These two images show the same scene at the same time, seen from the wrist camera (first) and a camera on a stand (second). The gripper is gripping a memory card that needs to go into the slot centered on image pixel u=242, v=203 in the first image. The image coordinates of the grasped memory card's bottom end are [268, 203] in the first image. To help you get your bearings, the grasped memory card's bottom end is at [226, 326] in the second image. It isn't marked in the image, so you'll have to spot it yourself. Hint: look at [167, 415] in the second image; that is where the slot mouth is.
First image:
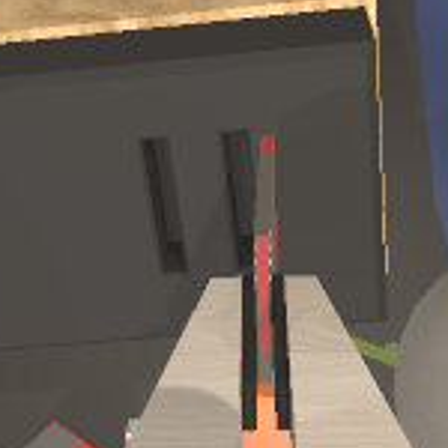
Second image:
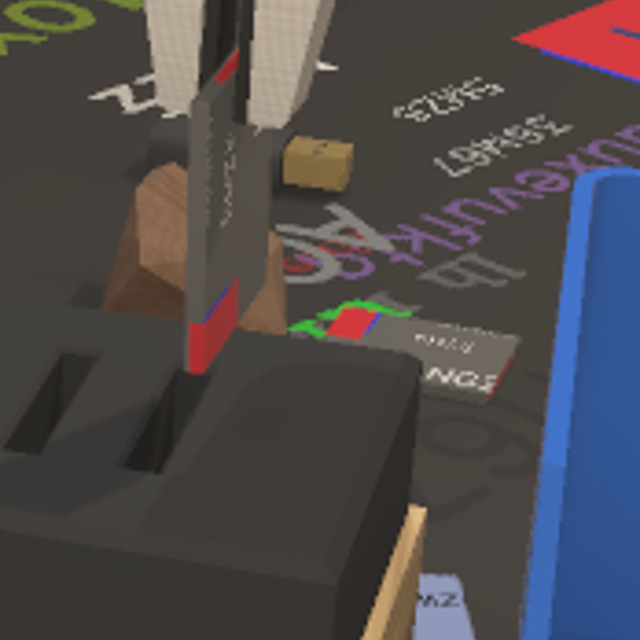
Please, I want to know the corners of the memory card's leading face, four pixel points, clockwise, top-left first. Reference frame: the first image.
[261, 134], [274, 134], [276, 266], [263, 266]

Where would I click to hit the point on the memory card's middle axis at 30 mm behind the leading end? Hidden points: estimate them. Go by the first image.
[263, 305]

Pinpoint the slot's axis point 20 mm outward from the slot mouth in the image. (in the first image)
[238, 259]

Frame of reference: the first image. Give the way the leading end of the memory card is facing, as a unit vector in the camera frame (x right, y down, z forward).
[0.05, -0.52, 0.85]

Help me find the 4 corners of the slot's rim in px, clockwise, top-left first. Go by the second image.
[176, 363], [211, 368], [158, 471], [121, 465]

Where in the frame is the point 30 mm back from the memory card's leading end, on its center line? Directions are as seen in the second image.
[233, 77]

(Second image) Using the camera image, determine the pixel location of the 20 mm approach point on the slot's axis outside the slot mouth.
[176, 254]

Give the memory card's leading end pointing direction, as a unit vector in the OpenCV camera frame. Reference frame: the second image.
[0.07, 0.87, 0.49]

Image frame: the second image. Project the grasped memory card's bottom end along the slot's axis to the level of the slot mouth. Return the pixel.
[221, 404]

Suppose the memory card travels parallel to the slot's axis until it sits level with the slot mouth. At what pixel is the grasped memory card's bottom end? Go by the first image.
[268, 177]

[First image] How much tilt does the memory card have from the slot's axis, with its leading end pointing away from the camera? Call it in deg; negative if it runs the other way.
-2

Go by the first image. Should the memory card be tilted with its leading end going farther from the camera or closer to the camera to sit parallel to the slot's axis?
Farther

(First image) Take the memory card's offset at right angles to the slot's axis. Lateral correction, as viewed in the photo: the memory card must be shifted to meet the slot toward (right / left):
Left

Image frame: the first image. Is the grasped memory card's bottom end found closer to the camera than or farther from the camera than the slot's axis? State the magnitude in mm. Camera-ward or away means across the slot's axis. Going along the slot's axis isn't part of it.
Closer, 5.0 mm

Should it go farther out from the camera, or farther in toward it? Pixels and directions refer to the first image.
Farther out from the camera, 5.0 mm.

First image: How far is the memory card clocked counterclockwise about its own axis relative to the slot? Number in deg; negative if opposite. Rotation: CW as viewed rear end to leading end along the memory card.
-5

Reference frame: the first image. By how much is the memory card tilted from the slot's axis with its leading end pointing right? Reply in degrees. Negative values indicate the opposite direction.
1

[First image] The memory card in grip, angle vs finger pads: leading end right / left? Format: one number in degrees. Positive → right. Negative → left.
2

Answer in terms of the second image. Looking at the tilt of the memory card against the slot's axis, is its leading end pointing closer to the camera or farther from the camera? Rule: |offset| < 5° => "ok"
ok

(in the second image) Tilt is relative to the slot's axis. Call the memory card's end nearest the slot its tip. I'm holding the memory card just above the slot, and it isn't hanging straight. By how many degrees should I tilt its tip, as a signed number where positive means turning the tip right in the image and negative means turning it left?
-2°
